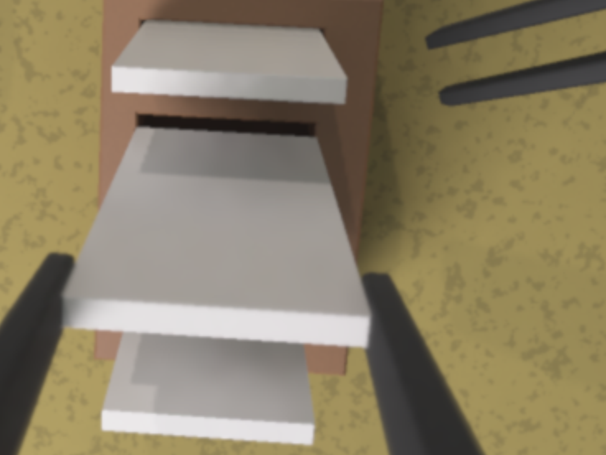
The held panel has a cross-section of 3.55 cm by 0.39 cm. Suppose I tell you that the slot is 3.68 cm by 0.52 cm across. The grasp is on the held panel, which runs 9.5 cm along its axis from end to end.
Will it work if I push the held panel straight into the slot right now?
Yes. It's lined up and straight, so guide it straight in.

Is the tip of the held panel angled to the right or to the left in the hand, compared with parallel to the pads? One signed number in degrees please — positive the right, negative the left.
0.1

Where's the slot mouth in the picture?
x=225, y=131

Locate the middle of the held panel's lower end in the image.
x=225, y=141

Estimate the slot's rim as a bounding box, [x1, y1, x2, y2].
[136, 113, 316, 148]

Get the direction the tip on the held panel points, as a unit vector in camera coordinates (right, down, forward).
[0.06, -0.30, 0.95]

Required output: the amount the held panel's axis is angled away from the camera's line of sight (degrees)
12.5

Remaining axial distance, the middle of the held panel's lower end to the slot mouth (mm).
Can't tell exactly from nearly end-on: probably 0 to 20 mm. A look from the side would settle it.

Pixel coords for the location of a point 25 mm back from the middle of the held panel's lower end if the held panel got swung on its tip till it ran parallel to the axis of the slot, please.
x=223, y=172

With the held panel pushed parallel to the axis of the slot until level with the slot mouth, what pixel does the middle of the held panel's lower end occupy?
x=226, y=131
